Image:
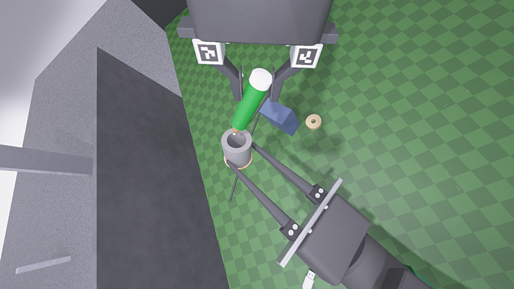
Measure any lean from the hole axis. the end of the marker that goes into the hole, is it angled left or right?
left
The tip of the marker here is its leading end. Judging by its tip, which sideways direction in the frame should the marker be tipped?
Right
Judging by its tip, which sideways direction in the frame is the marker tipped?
Left
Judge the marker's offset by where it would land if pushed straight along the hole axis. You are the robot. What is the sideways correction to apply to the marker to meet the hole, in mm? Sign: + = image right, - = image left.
+2.5 mm
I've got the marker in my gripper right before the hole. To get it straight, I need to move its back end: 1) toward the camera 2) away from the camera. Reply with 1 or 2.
2
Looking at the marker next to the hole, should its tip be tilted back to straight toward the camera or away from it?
Its tip should be tilted back toward the camera.
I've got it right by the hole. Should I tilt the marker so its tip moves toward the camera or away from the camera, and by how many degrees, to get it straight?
Tip toward the camera, 4°
